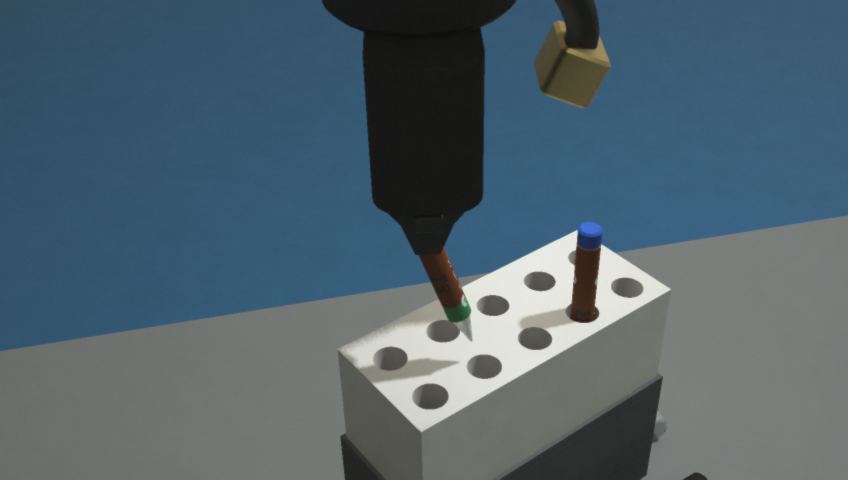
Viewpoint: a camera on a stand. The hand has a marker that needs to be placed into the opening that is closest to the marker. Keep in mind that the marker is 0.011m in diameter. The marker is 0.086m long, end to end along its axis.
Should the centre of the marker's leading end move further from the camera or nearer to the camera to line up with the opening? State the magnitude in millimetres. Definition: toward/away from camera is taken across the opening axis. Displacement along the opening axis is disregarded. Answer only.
Nearer, 5 mm
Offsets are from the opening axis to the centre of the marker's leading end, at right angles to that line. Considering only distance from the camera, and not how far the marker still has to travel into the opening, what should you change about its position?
Move it closer to the camera
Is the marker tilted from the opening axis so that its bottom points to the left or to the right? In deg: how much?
Right, 19°
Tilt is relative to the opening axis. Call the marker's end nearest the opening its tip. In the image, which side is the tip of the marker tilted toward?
Right
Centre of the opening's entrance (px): [484, 366]
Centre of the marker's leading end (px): [471, 340]
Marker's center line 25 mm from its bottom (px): [452, 299]
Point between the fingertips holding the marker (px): [427, 238]
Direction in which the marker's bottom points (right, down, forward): [0.35, 0.77, 0.54]
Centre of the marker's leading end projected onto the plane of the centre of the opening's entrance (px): [471, 359]
